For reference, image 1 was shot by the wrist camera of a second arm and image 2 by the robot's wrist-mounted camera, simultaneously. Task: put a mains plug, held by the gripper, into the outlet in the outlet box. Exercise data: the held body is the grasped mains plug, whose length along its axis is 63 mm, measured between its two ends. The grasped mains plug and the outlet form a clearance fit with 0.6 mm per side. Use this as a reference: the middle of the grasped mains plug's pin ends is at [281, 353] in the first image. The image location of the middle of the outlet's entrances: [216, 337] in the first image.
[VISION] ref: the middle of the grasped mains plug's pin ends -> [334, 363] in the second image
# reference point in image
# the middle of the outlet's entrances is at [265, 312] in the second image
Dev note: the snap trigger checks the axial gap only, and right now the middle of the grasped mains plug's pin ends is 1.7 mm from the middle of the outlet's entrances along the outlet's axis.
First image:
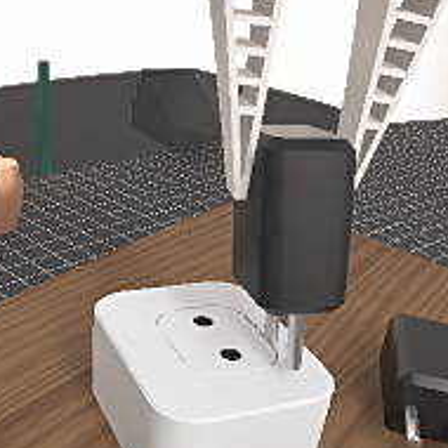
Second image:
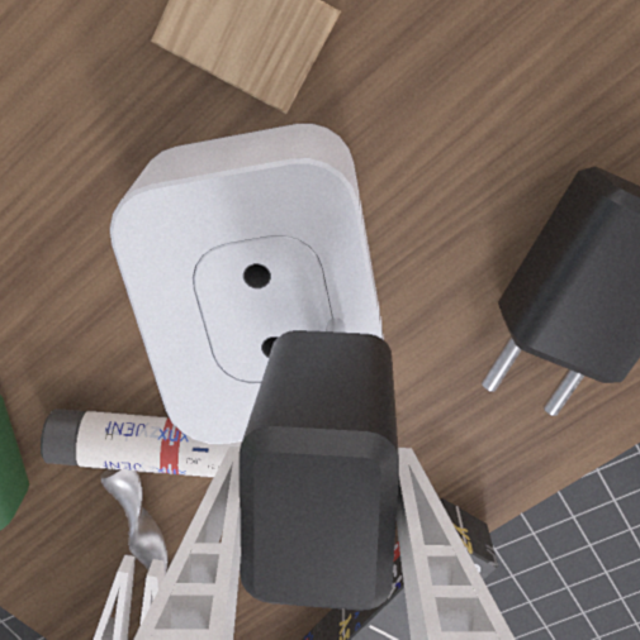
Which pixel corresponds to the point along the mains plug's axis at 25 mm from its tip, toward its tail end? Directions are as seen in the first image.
[287, 270]
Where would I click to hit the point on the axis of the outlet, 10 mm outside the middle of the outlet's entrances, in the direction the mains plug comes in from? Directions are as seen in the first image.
[220, 307]
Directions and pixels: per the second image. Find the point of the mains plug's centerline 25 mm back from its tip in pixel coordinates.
[329, 414]
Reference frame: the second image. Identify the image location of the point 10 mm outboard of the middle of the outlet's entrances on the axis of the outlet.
[262, 334]
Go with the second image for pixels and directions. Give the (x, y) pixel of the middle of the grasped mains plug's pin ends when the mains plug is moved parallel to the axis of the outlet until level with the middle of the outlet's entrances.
[334, 359]
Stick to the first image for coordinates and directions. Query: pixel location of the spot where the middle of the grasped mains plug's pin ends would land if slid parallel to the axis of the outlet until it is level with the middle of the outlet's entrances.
[280, 358]
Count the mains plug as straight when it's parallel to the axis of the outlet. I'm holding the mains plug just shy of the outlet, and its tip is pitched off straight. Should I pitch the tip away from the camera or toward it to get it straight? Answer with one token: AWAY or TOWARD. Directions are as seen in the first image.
AWAY
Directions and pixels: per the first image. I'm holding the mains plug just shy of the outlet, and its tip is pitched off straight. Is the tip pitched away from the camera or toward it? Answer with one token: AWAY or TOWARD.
TOWARD
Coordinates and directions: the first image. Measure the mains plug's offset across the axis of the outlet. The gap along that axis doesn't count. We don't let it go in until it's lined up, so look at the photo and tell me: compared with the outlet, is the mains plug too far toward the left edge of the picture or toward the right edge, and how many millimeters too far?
Toward the right edge, 19.5 mm
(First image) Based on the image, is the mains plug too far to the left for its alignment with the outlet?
No
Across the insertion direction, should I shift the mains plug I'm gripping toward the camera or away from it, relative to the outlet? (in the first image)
I should shift it away from the camera.
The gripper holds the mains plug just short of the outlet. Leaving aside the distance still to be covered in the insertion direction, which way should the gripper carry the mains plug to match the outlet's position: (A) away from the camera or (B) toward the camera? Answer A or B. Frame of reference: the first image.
A
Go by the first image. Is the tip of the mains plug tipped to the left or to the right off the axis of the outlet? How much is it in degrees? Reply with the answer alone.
6 degrees right
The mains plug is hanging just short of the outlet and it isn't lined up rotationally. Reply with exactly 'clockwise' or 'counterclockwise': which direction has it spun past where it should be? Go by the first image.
clockwise
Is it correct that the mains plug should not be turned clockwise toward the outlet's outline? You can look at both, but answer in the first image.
Yes
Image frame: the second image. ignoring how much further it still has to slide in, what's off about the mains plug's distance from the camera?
it's too far
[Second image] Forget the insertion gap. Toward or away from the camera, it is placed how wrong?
Too far away from the camera
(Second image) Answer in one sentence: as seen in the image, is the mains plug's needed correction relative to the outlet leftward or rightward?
Its needed correction is leftward.
